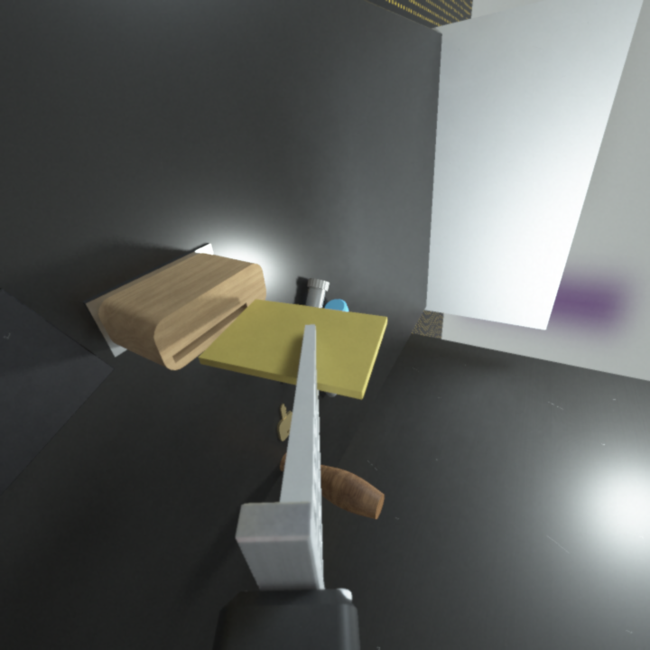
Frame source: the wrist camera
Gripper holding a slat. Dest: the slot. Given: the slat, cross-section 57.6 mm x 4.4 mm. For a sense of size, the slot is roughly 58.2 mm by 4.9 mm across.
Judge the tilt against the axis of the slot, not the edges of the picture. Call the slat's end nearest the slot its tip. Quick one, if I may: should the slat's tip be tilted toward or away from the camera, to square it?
Away
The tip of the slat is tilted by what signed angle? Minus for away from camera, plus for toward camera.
+6.8°
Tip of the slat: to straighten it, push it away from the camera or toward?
Away
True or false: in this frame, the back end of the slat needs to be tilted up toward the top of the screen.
False
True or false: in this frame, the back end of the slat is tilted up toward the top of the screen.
True
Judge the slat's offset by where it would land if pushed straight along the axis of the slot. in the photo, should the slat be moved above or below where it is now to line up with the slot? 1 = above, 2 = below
2
